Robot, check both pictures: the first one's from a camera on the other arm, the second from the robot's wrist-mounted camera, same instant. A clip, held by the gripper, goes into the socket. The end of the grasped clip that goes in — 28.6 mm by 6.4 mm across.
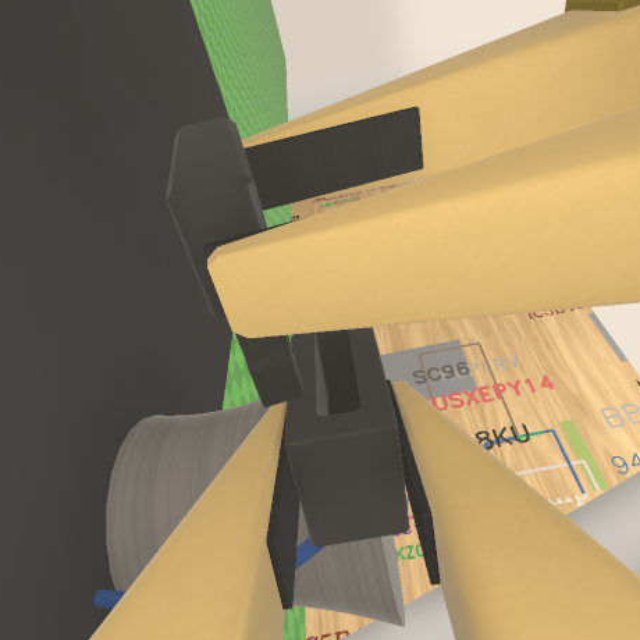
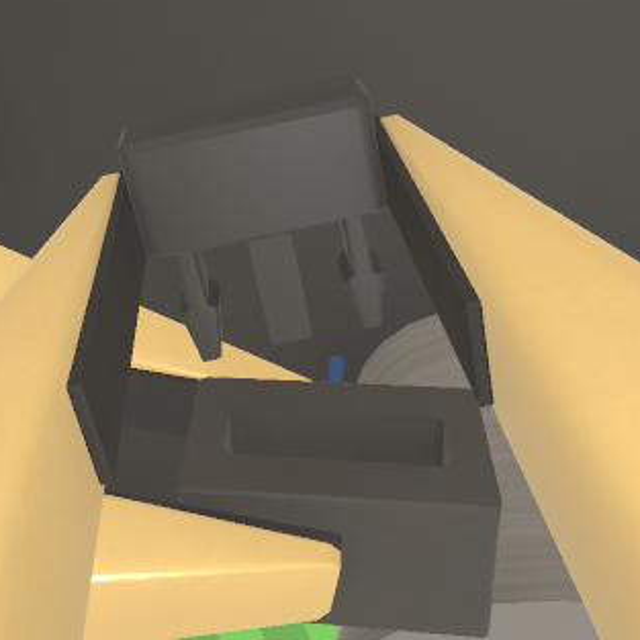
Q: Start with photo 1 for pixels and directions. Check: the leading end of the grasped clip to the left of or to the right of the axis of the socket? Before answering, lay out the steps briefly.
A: Leading end at (273, 350), socket at (334, 364)
Gap along the axis ≈ 8.9 mm
Pushed straight in, it lands at (283, 391)
Its miss has a component of 55.5 px to the left
Scale that way ≈ 5.43 px/mm
Offset = 55.5 / 5.43 = 10.2 mm
So: Left
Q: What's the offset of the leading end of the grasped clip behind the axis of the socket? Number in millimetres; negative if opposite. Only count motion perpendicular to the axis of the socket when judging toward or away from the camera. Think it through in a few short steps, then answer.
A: Photo 1: leading end at (273, 350), socket at (334, 364)
Photo 2: leading end at (290, 327), socket at (334, 434)
Let g be the gap along the axis, d the offset away from photo 1's camera, and s the offset to the right in photo 1
s ≈ -10.2 mm
In photo 1 it looks 4.3 mm out along the axis: 0.84 g + 0.54 d + 0.04 s = 4.3
In photo 2 it looks -6.1 mm across the axis (right is positive): 0.99 d + 0.11 s = -6.1
Solving: g = 8.8 mm, d = -5.0 mm
So: -5.0
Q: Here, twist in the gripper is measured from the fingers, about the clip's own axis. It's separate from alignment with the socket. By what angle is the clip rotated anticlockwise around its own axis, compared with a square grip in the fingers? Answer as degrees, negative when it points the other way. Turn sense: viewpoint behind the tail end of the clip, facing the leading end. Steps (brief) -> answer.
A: Across its leading end, its midline runs from (254, 355) to (291, 344)
Square in the fingers, that would run from (254, 355) to (291, 344)
So it's rolled about 0°
So: 0
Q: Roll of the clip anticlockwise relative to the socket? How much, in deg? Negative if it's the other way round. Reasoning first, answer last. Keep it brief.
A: Across its leading end, its midline runs from (254, 355) to (291, 344)
Matched to the socket, that would run from (254, 353) to (291, 346)
So it's rolled about 10° anticlockwise
So: 10
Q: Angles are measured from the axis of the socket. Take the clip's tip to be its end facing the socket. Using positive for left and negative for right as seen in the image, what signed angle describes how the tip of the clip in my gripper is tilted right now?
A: -3°
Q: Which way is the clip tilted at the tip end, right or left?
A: Right
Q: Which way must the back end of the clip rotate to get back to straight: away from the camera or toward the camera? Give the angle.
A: Away from the camera, 8°
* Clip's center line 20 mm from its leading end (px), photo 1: (238, 247)
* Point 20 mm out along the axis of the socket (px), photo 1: (316, 267)
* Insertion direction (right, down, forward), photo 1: [0.14, 0.89, 0.44]
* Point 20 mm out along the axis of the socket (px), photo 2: (332, 316)
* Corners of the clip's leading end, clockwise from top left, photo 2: (202, 330), (372, 294), (383, 325), (202, 362)
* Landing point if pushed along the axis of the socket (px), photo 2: (292, 374)
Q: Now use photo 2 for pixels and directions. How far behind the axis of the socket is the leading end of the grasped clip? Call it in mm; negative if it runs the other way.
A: 9.8
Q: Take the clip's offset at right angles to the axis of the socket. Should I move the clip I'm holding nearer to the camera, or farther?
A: I should move it nearer.
